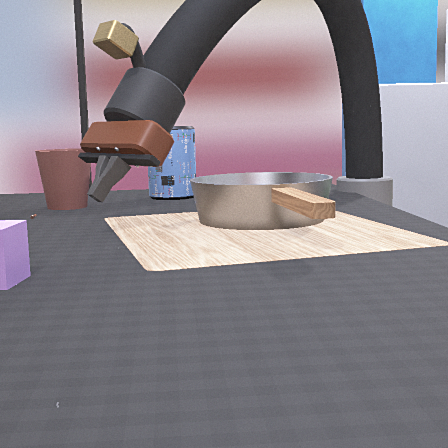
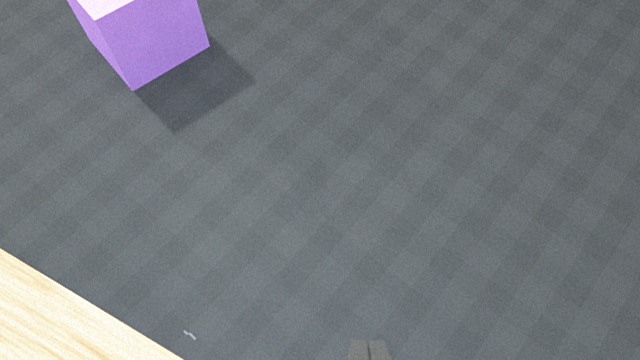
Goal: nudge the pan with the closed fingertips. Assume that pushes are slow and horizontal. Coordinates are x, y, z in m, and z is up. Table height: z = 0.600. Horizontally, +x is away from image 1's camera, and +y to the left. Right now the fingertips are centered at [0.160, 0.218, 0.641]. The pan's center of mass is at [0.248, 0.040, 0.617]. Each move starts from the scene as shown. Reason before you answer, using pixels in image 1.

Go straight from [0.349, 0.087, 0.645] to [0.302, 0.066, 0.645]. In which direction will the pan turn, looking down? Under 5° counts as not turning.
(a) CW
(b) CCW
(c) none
Center of mass: [263, 206]
Path: [222, 176] to [239, 179]
Looking along the push, its line passes 0.002 m right of the center of mass.
That leaves almost no lever to turn it.
Answer: c

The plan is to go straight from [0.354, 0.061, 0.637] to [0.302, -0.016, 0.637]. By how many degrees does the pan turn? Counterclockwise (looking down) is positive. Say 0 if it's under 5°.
Center of mass: [263, 206]
Path: [242, 181] to [306, 183]
Looking along the push, its line passes 0.076 m left of the center of mass.
Pushing on the left turns it clockwise.
Answer: -28

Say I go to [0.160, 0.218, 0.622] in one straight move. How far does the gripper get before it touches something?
Path of the gripper's tip: [94, 198] to [95, 217]
Height above the table: 0.041 m to 0.022 m
Nothing is in the way.
Answer: All the way

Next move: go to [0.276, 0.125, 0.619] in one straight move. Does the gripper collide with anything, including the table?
Path of the gripper's tip: [94, 198] to [192, 203]
Height above the table: 0.041 m to 0.019 m
After 0.102 m, a finger hits the pan at [190, 180].
Answer: Yes.

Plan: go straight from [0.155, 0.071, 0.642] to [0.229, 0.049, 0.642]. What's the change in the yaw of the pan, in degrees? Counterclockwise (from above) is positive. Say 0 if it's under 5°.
Center of mass: [263, 206]
Path: [237, 194] to [256, 187]
Looking along the push, its line passes 0.003 m left of the center of mass.
That leaves almost no lever to turn it.
Answer: 0

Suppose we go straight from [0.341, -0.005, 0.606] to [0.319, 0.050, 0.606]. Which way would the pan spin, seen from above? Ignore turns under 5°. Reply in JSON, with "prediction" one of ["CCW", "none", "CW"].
Center of mass: [263, 206]
Path: [294, 204] to [252, 208]
Looking along the push, its line passes 0.070 m right of the center of mass.
Pushing on the right turns it counterclockwise.
Answer: {"prediction": "CCW"}
